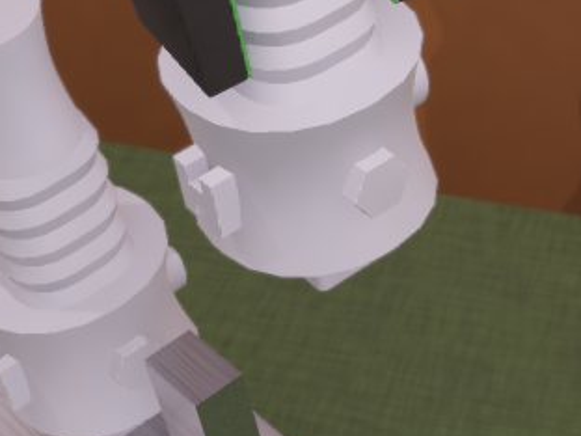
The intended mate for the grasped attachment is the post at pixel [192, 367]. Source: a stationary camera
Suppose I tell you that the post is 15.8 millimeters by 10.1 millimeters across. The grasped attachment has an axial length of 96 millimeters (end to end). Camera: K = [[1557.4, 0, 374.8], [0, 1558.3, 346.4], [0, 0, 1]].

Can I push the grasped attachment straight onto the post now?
Not yet. Shift the grasped attachment 27.8 mm left and 11.7 mm towards the camera. Then slide it straight on.
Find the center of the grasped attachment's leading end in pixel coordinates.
(322, 234)
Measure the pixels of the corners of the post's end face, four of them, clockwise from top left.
(143, 360), (189, 329), (242, 374), (195, 406)
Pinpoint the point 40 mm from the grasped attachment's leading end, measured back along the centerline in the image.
(289, 46)
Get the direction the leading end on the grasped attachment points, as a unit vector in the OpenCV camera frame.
[0.10, 0.68, 0.72]
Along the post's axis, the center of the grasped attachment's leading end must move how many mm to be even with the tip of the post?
11.6 mm
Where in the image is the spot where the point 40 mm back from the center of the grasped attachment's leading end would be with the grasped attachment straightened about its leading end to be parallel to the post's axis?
(282, 46)
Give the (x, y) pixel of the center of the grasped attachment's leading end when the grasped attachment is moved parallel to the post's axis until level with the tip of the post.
(332, 282)
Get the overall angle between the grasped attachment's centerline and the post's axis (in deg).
2 deg
